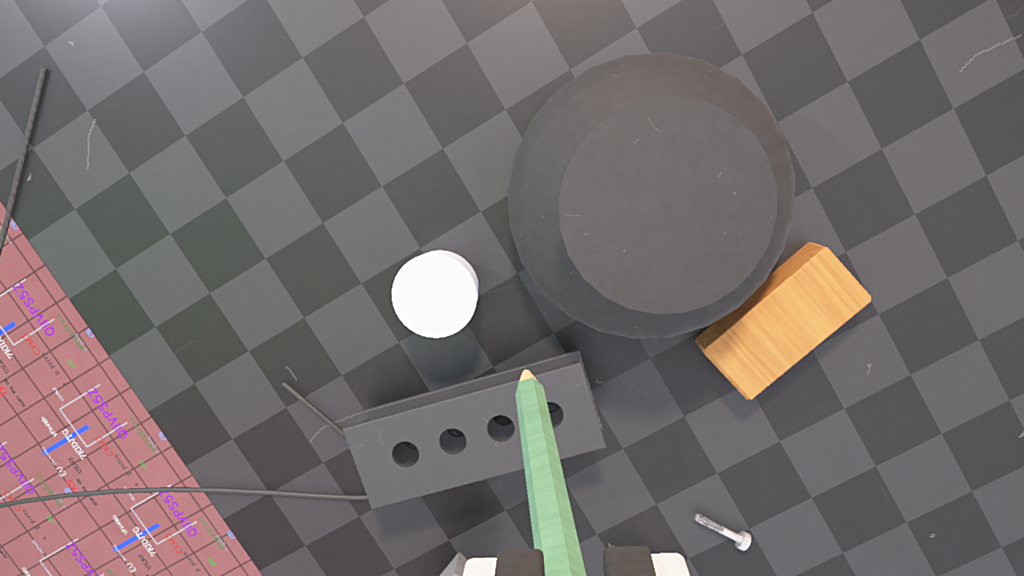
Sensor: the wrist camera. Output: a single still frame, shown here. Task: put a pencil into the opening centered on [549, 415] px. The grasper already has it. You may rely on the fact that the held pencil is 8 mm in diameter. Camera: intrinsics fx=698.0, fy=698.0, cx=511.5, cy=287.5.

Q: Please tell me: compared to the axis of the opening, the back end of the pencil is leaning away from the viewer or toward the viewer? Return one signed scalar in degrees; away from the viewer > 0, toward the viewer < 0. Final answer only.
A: 3.5
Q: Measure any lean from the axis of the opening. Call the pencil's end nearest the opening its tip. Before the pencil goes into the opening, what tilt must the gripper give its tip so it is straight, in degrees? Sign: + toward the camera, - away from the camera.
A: -3.5°
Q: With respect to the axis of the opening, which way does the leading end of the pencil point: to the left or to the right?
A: left
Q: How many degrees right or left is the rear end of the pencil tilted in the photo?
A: 6.0° right.
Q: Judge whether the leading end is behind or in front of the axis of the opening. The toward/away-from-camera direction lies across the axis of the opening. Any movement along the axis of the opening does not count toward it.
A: in front
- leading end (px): (525, 368)
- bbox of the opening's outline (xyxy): [535, 401, 563, 428]
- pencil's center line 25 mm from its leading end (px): (531, 402)
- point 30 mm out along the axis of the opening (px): (549, 448)
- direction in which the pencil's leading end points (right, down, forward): [-0.04, -0.25, 0.97]
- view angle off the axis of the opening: 20.8°
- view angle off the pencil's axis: 21.2°
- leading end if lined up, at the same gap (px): (548, 463)
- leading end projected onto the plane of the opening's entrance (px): (529, 334)
